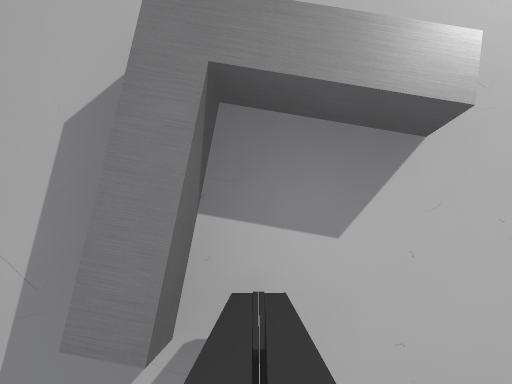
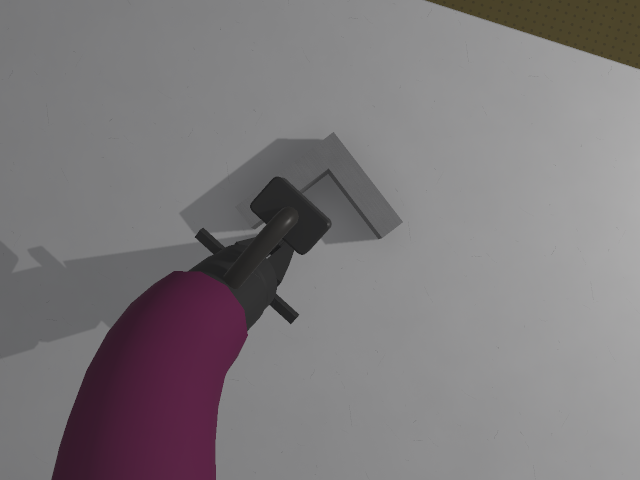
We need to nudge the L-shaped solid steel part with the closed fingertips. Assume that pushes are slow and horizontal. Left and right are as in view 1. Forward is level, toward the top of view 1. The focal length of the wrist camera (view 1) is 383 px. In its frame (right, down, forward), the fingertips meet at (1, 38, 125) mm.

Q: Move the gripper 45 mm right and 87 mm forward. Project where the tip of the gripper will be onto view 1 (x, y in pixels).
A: (384, 57)

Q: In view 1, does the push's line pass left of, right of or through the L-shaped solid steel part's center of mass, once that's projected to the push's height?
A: Right of it

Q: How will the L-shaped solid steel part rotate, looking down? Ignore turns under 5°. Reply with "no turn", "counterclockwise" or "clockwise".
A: counterclockwise

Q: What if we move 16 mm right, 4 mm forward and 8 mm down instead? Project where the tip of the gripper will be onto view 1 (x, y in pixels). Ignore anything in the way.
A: (304, 294)

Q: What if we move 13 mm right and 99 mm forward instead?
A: (294, 29)

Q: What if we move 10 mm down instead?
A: (258, 304)

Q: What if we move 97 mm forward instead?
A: (258, 33)
